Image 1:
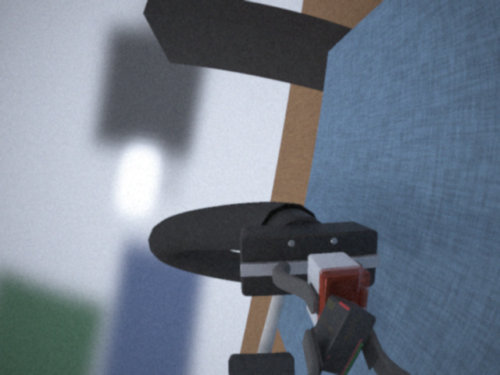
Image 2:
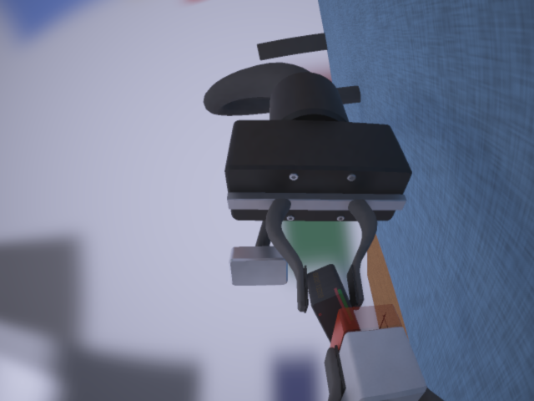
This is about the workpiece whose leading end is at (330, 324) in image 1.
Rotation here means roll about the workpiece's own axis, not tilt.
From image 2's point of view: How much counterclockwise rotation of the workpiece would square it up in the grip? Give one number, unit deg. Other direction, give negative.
-26
